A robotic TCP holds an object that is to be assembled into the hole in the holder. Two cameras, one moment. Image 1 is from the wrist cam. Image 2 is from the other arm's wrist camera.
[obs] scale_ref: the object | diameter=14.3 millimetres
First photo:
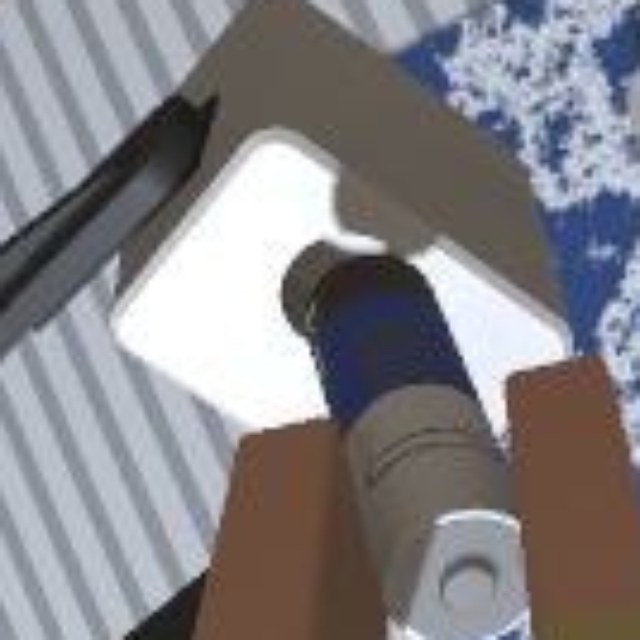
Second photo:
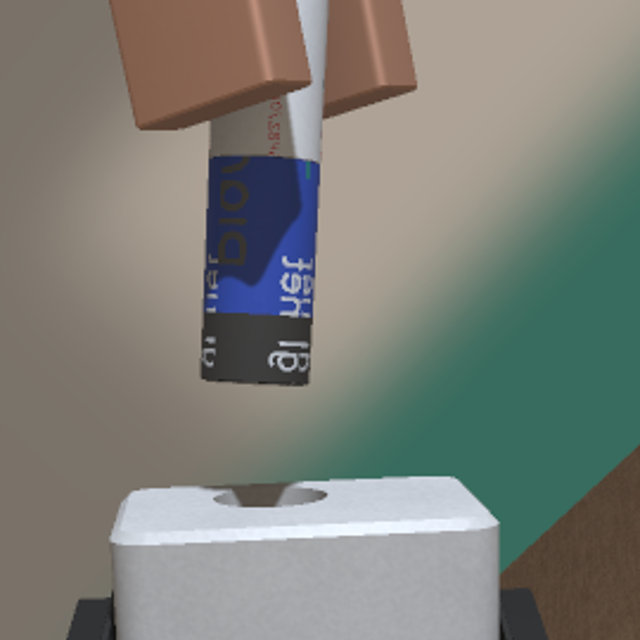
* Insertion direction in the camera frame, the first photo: [-0.10, -0.54, 0.83]
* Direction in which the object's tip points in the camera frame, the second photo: [-0.05, 0.99, 0.16]
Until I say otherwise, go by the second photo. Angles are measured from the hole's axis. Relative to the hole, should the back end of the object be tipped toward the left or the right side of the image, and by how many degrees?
Toward the left side, 5.1 degrees
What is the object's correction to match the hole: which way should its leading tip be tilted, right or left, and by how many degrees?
Right, 5.1 degrees
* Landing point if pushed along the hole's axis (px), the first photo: (364, 254)
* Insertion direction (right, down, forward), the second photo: [0.04, 0.97, 0.24]
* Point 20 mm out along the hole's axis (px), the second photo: (264, 341)
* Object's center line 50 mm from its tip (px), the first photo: (466, 582)
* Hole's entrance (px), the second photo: (270, 496)
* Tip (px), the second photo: (254, 383)
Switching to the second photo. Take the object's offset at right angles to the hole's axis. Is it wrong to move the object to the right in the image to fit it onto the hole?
No
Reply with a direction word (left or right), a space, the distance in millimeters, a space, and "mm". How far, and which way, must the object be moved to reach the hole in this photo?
right 1.5 mm
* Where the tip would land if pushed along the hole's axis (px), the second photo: (259, 490)
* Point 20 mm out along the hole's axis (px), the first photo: (352, 381)
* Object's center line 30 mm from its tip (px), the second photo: (265, 146)
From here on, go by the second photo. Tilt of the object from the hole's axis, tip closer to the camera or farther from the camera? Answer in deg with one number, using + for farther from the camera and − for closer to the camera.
-4.4
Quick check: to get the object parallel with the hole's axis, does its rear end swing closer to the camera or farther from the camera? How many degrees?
Closer, 4.4 degrees
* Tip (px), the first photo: (370, 313)
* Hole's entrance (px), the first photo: (345, 293)
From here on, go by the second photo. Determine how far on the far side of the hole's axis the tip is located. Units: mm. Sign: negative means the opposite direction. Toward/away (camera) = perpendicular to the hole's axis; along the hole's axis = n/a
5.0
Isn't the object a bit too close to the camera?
No
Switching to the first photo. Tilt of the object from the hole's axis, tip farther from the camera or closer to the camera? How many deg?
Closer, 0.4 degrees
